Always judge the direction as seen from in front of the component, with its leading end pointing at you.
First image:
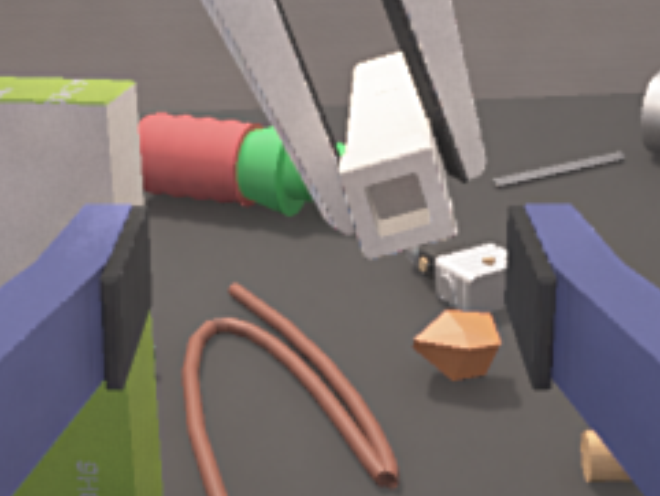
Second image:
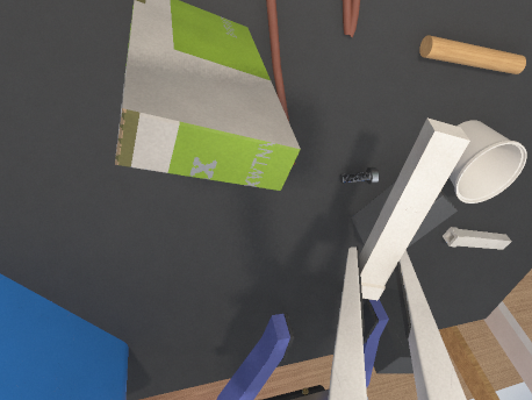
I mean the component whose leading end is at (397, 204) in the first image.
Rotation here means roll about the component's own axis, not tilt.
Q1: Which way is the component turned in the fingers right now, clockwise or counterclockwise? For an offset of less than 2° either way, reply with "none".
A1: Clockwise
